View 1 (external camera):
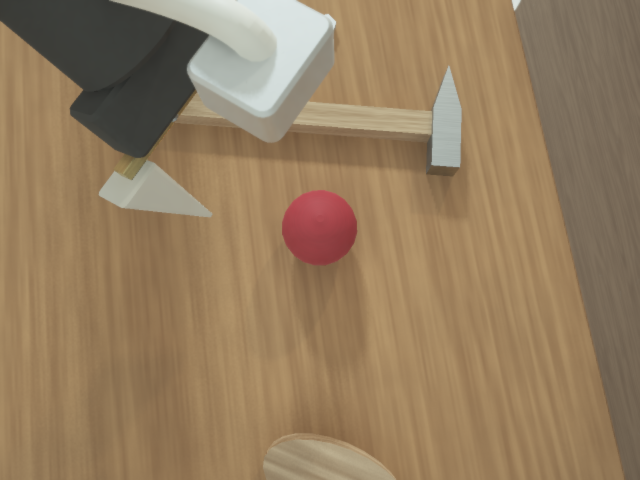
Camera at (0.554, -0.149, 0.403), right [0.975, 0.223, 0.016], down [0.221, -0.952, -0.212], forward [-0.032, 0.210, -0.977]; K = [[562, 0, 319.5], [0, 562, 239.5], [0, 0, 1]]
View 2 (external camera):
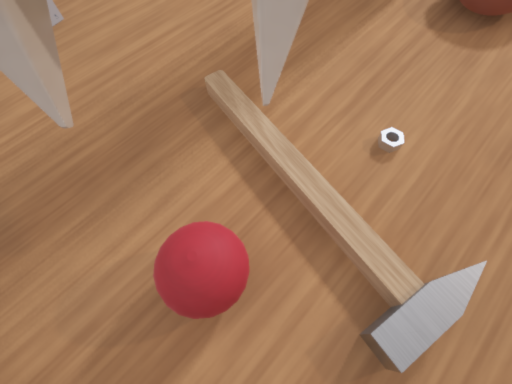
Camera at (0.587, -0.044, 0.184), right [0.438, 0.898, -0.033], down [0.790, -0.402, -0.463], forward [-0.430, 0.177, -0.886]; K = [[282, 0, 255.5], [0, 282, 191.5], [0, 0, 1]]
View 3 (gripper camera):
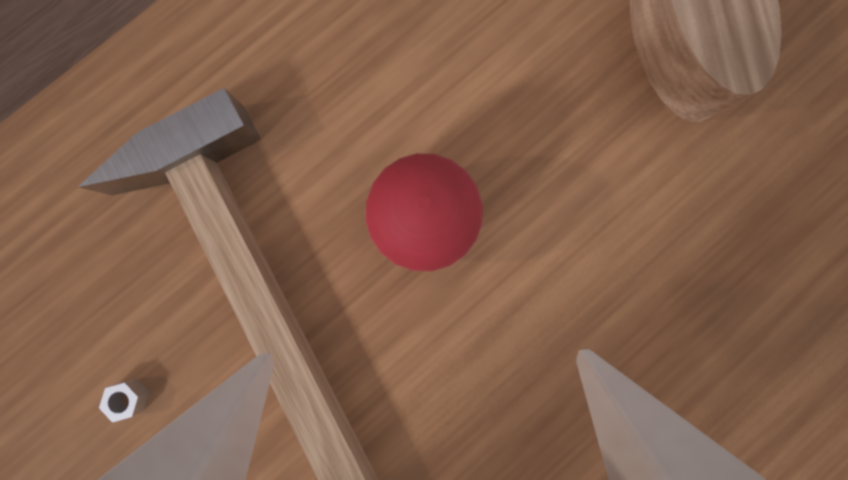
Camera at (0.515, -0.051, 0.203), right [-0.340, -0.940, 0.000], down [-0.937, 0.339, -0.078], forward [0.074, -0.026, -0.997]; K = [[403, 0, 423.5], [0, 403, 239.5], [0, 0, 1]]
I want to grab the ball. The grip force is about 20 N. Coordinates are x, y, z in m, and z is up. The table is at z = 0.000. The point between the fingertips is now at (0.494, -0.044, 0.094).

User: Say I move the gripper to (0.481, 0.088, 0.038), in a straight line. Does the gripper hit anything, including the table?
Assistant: No.

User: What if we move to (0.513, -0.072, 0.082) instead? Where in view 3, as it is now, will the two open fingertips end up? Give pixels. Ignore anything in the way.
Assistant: (356, 256) and (626, 252)

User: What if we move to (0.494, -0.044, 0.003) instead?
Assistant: (342, 318) and (507, 316)

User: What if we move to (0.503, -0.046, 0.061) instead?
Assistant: (306, 312) and (537, 309)

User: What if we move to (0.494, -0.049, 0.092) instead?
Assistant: (293, 348) and (591, 345)

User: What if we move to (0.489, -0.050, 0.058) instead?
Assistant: (332, 343) and (560, 340)

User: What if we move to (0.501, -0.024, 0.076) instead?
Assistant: (227, 345) and (488, 342)

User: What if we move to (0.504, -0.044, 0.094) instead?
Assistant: (261, 322) and (564, 318)

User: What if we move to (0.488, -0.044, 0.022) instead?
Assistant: (337, 336) and (521, 334)
